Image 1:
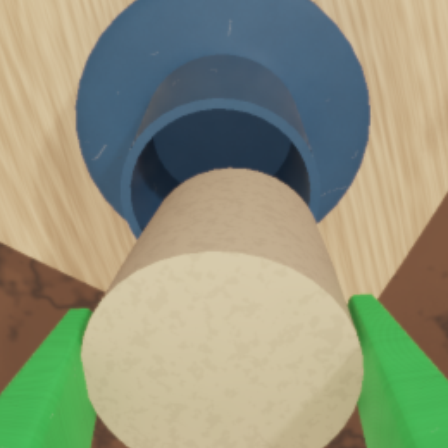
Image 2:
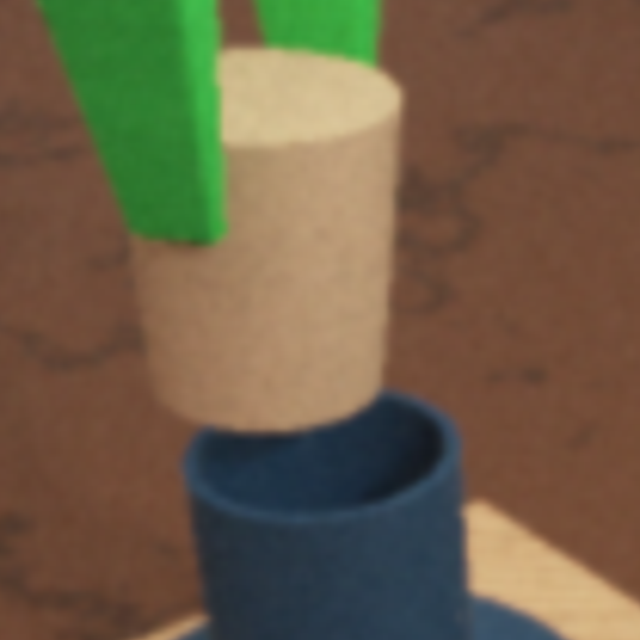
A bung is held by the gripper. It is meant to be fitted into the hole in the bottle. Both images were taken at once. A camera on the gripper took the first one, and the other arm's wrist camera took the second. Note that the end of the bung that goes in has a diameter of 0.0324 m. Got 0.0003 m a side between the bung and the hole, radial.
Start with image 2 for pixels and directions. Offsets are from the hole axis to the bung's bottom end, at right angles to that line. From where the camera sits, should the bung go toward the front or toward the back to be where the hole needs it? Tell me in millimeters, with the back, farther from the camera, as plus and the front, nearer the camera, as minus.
-1.1 mm
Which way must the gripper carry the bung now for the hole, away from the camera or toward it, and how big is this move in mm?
Toward the camera, 1.1 mm.
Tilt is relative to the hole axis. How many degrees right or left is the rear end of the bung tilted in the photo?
4.3° right.
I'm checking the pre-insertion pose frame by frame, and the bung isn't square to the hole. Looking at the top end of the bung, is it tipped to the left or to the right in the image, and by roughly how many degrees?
To the right, about 4.3°
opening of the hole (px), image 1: (220, 195)
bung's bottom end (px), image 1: (234, 250)
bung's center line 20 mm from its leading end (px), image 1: (228, 307)
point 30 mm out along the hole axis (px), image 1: (217, 278)
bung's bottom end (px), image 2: (267, 378)
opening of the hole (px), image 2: (322, 450)
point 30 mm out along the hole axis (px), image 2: (299, 239)
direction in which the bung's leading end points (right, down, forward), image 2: [-0.05, 0.85, 0.52]
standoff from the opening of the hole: 10.8 mm
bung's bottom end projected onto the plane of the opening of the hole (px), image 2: (276, 450)
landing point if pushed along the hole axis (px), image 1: (233, 223)
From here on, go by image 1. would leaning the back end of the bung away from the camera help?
yes
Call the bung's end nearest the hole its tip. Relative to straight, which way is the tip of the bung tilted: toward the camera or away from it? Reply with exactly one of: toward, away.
away
